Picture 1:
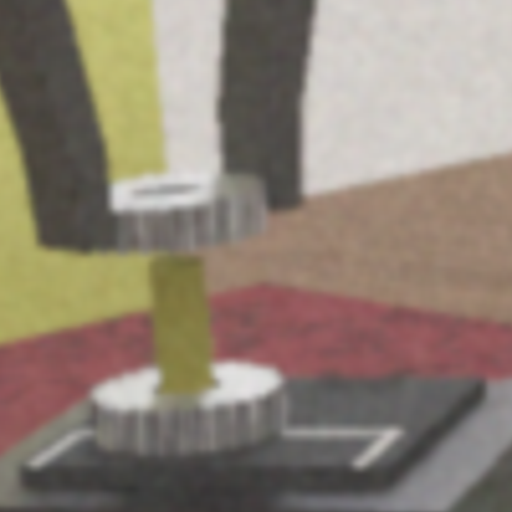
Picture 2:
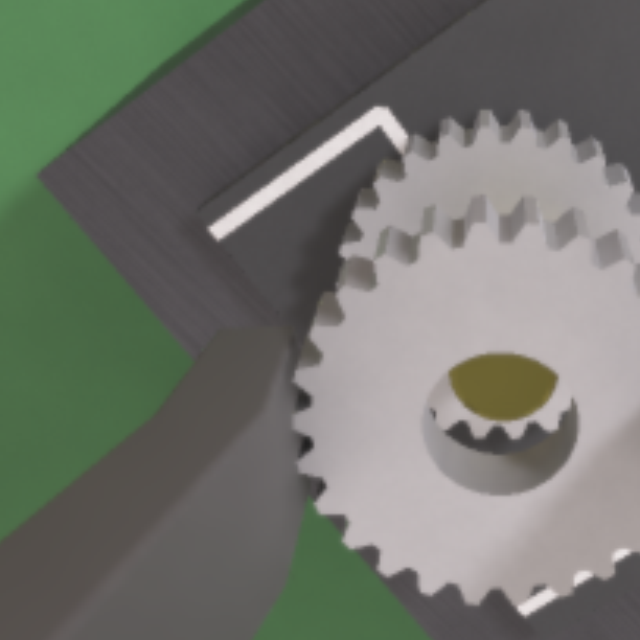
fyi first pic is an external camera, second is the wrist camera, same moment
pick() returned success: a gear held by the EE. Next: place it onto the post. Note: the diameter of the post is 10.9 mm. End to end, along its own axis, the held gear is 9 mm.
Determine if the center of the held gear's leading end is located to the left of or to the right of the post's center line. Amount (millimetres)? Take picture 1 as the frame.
Left, 1 mm

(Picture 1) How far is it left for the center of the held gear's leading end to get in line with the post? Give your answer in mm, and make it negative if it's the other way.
-1

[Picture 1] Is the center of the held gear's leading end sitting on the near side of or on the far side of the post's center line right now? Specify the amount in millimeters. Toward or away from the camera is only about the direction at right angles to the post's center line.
0 mm

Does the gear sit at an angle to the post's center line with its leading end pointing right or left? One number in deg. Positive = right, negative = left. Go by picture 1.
0

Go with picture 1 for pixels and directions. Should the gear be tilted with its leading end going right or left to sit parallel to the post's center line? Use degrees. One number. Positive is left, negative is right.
0
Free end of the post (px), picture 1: [175, 258]
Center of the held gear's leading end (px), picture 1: [169, 235]
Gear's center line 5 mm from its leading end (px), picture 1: [167, 210]
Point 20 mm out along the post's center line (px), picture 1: [166, 155]
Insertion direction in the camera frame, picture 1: [0.10, 0.97, 0.22]
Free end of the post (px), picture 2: [504, 374]
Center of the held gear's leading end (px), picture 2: [499, 387]
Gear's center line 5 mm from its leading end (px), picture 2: [500, 408]
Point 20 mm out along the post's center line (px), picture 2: [507, 463]
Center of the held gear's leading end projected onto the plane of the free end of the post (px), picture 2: [498, 370]
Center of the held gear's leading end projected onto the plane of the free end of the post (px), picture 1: [171, 258]
